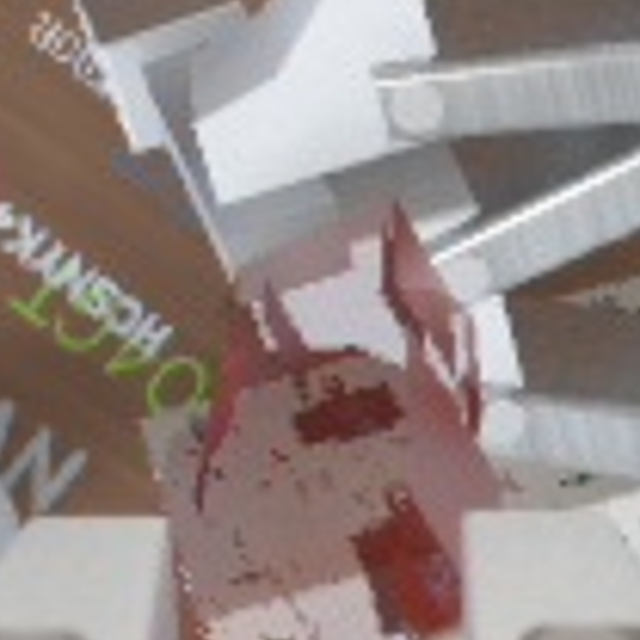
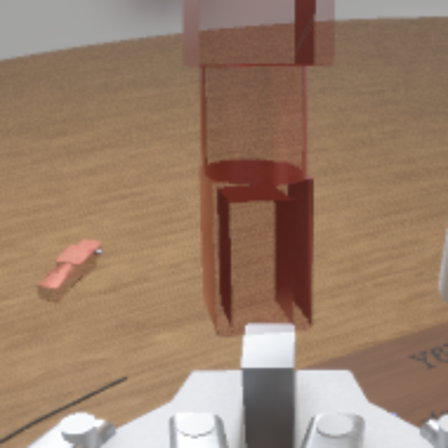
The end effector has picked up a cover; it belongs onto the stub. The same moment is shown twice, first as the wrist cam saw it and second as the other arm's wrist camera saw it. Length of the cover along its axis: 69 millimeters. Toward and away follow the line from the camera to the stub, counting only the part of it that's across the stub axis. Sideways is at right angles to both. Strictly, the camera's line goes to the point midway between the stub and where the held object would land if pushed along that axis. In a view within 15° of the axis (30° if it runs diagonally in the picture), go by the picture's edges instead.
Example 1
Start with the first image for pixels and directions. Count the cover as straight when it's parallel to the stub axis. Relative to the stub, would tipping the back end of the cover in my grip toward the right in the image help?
Yes
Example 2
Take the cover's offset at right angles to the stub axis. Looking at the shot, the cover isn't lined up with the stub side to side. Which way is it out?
Right
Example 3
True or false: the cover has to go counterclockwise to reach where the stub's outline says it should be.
False.
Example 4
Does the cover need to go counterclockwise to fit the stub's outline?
No
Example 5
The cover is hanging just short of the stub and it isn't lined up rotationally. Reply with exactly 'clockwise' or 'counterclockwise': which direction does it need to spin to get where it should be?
clockwise
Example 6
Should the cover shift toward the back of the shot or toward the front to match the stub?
Toward the front
